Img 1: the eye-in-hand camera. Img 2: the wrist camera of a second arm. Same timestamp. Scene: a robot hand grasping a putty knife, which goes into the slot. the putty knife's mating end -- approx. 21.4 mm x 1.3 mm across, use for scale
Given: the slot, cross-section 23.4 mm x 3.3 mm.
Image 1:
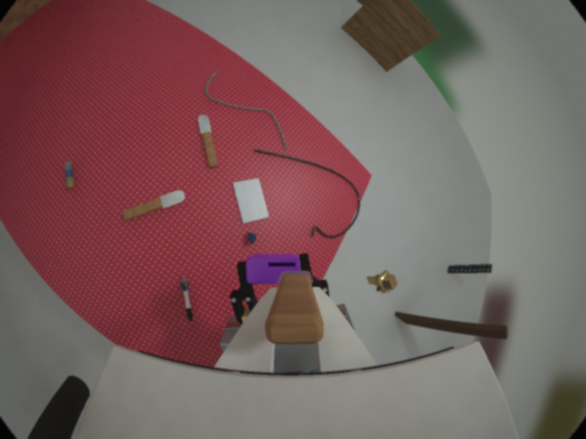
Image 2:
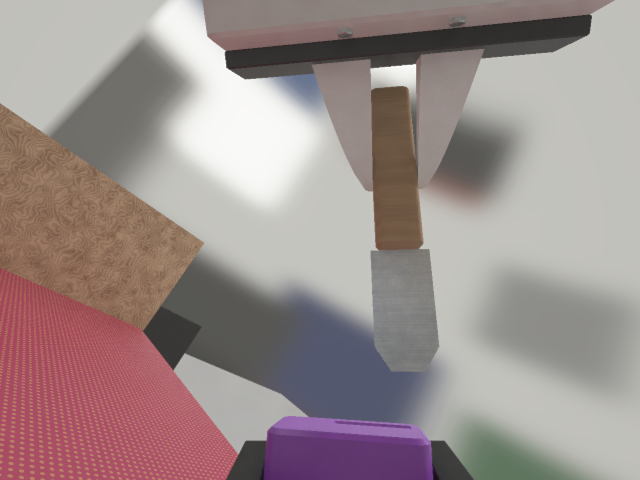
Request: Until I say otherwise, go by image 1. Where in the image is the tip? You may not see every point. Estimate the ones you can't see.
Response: [295, 271]

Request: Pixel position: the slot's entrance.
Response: [281, 264]

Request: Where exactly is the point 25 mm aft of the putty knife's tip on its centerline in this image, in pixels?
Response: [295, 276]

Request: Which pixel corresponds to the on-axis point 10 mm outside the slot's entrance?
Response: [280, 266]

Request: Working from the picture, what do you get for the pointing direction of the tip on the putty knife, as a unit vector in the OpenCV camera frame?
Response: [0.02, 0.07, 1.00]

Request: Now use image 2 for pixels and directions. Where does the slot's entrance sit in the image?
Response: [371, 424]

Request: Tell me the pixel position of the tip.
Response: [408, 371]

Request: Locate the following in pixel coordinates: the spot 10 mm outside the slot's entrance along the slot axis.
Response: [371, 391]

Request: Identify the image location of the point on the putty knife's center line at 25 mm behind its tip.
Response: [402, 296]

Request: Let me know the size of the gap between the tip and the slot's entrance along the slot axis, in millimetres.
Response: 17

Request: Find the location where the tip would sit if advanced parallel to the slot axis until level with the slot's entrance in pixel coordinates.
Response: [410, 429]

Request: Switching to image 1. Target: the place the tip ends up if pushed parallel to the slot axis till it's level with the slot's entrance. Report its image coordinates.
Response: [295, 268]

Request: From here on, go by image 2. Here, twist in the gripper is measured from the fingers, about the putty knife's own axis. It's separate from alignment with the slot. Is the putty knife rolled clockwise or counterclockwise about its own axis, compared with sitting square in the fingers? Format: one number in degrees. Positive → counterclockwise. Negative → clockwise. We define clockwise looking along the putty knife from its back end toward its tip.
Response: 0

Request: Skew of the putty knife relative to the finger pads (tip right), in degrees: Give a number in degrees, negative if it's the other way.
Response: 0

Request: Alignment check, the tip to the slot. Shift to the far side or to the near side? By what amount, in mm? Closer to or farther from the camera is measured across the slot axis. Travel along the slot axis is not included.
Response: 2 mm to the far side

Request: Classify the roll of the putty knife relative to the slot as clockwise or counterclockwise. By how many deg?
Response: 0°

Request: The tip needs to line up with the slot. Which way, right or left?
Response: Left

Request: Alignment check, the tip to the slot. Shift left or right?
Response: Left

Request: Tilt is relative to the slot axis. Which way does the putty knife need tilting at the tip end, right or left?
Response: Left

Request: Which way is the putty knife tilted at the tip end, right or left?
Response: Right

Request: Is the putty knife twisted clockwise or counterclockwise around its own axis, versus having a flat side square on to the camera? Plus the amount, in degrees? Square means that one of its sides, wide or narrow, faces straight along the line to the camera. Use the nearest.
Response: 7° counterclockwise
